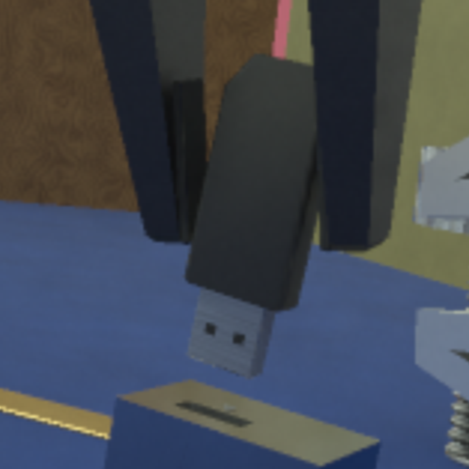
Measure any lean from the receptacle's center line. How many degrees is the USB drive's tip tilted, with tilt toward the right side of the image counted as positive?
-1.6°

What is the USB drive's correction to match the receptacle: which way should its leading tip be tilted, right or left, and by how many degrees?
Right, 1.6 degrees
